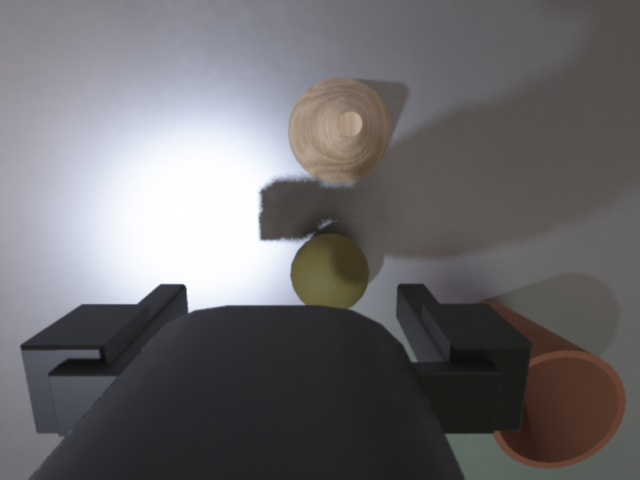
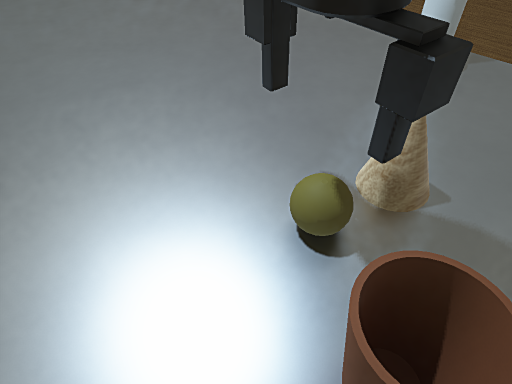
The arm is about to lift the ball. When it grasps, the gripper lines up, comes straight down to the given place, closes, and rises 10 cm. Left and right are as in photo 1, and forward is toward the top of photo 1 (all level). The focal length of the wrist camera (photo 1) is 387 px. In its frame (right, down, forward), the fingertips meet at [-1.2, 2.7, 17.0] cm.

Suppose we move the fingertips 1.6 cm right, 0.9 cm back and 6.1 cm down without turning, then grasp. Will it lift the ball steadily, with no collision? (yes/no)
yes

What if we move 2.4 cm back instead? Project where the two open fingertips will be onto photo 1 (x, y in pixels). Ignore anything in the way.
[192, 351] and [393, 350]

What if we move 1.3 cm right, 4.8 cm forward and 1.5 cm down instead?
[220, 187] and [423, 187]

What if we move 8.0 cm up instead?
[80, 430] and [463, 427]

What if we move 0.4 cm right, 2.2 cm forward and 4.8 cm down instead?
[221, 230] and [388, 230]

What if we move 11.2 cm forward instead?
[165, 19] and [409, 21]

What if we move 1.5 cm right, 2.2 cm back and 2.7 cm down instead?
[237, 321] and [412, 320]

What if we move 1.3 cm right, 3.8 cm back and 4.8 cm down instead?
[242, 330] and [399, 330]

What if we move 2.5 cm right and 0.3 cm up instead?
[244, 303] and [455, 303]
